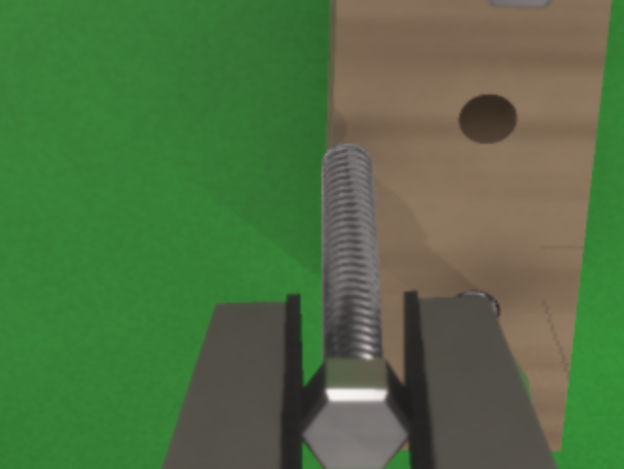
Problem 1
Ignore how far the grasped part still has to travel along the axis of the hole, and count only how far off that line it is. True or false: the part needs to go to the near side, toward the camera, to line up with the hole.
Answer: True
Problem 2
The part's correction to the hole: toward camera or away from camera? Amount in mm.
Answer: Toward camera, 1.4 mm.
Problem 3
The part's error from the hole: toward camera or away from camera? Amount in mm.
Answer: Away from camera, 1.4 mm.
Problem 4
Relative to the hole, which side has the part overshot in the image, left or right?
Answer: Left
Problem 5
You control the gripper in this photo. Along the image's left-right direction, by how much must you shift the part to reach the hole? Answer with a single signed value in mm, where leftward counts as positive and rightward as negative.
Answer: -11.0 mm
